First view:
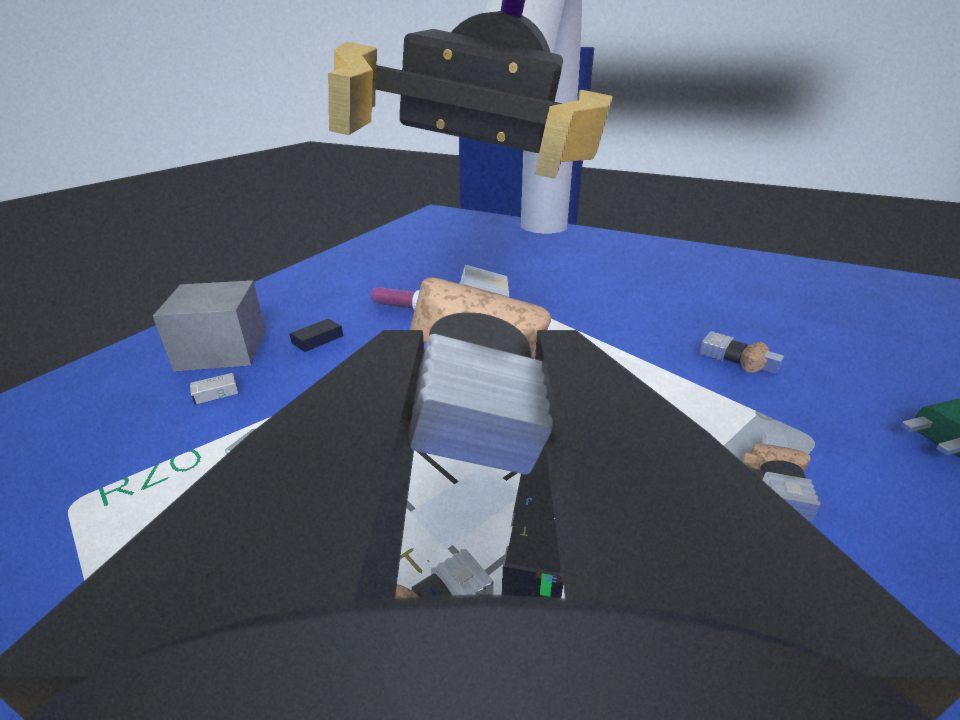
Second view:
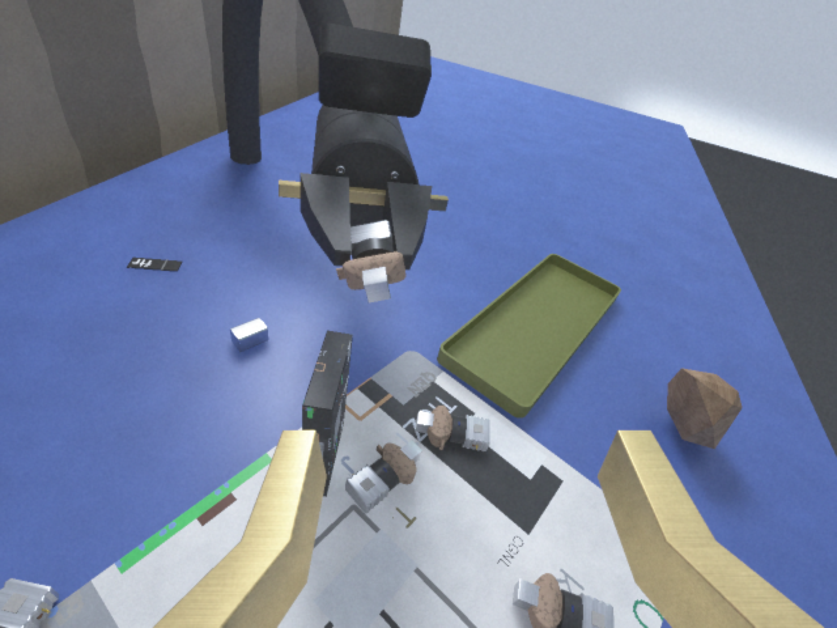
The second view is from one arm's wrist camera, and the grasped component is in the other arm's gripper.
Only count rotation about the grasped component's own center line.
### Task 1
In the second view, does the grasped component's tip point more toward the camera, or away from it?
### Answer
toward

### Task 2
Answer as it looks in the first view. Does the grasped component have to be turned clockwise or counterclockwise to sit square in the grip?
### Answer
counterclockwise
